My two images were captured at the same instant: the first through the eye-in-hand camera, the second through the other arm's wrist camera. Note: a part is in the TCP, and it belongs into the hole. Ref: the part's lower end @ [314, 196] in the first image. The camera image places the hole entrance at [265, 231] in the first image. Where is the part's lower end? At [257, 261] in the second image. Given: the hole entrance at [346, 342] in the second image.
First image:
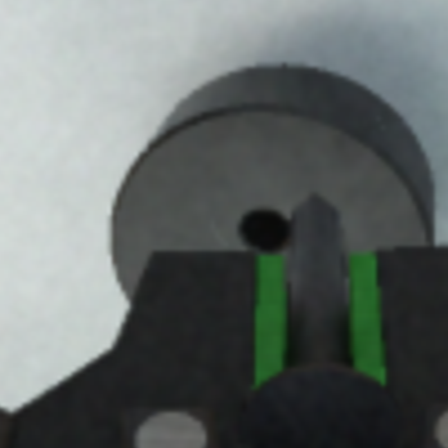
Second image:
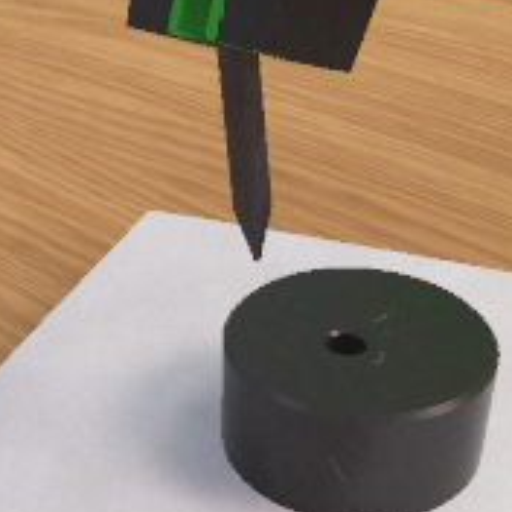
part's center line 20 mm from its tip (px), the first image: [316, 270]
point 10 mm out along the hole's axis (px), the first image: [252, 265]
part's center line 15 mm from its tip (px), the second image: [247, 155]
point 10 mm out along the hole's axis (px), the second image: [351, 280]
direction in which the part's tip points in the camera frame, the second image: [0.10, 0.88, 0.45]
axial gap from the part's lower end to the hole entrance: 13.6 mm
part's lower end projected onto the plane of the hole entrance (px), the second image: [255, 346]
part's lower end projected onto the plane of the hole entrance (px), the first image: [326, 153]
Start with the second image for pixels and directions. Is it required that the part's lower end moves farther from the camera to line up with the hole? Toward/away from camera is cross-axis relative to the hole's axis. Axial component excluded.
yes
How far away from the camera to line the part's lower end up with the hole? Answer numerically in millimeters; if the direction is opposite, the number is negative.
2.3
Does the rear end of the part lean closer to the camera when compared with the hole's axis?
no
